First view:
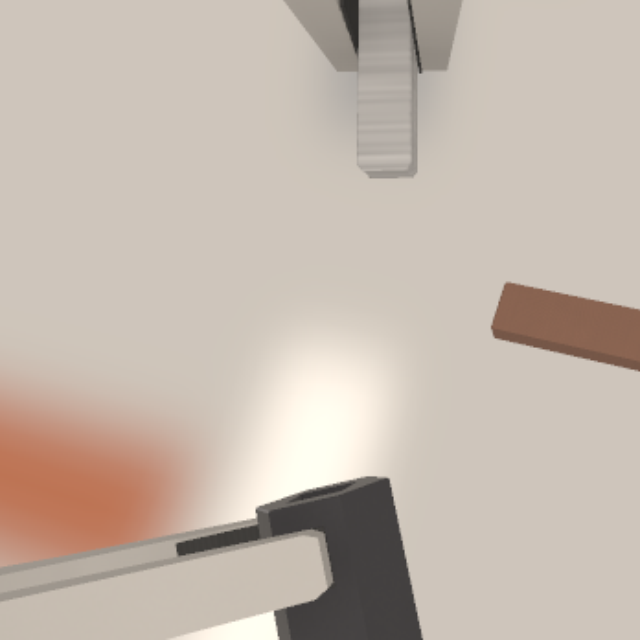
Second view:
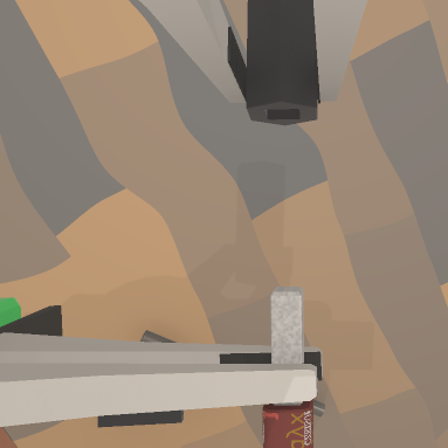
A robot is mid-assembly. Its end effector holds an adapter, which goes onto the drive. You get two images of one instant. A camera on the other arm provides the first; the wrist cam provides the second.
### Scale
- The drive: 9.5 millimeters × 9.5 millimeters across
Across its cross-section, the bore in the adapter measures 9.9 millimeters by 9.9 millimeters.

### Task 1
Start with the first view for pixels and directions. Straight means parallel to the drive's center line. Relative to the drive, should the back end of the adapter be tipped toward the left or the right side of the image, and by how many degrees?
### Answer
Toward the left side, 12 degrees
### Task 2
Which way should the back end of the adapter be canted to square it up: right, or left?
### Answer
It should be canted left.
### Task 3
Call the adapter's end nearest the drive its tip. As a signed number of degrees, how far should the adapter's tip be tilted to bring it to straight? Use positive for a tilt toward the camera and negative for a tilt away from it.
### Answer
+3°
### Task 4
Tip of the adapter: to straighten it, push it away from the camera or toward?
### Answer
Toward
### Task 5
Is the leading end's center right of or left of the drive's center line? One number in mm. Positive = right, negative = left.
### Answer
-10.7
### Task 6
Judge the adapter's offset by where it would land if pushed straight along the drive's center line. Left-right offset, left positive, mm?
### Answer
10.7 mm
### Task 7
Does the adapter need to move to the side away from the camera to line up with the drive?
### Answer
No
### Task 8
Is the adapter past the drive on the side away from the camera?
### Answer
Yes
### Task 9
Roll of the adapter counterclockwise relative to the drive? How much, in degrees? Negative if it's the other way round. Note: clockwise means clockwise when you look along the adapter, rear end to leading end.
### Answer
+3
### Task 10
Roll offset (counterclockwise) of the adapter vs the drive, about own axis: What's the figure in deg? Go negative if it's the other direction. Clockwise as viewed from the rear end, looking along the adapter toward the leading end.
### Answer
+3
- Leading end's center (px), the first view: (321, 492)
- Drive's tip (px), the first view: (387, 174)
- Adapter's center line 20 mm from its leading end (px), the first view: (345, 617)
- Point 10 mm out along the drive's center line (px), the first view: (387, 231)
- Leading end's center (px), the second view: (283, 114)
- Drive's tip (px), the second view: (287, 289)
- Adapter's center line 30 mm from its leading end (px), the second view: (283, 20)
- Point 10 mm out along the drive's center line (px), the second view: (287, 257)
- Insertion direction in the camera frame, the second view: [0.01, 1.00, -0.01]
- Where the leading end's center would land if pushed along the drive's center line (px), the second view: (284, 297)
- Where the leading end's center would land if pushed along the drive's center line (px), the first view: (326, 176)
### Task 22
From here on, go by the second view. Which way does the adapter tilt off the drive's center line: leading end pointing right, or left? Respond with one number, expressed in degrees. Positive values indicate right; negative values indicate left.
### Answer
-1
